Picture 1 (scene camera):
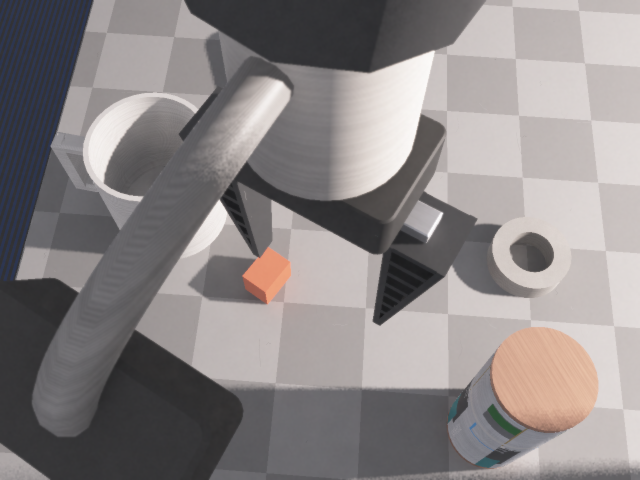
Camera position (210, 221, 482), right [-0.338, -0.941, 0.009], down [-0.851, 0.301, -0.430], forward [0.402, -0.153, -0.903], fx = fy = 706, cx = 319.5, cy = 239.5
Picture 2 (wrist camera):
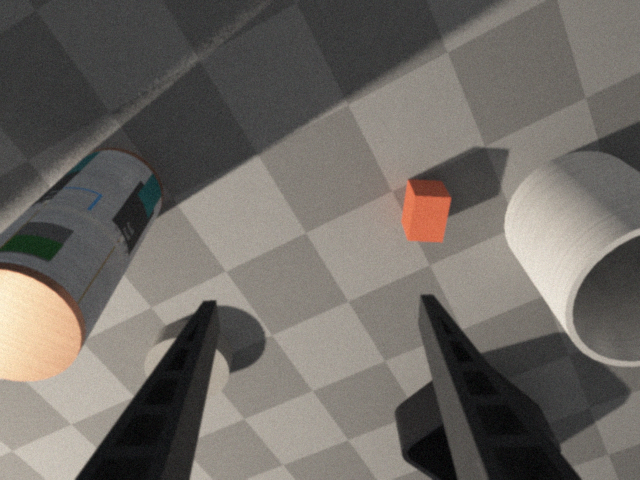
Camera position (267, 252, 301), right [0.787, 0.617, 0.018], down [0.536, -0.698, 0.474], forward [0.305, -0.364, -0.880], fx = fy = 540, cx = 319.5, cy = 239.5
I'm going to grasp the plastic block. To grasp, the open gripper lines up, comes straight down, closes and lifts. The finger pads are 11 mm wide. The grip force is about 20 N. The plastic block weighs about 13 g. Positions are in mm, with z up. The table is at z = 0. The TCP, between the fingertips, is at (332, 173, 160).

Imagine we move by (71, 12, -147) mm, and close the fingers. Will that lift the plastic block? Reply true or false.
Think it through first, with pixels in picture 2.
Open fingertips: (368, 212) and (476, 209)
Their height above the table: 13 mm
Way in: clear.
The fingers overlap it by 12 mm from their tips.
Width at the pads: 20 mm
Once gripped, the pads press on it head-on.
Weight: about 13 g
Center of mass: (424, 210), 0 mm horizontally from the middle of where it's gripped
The pads can hold that.
Answer: true
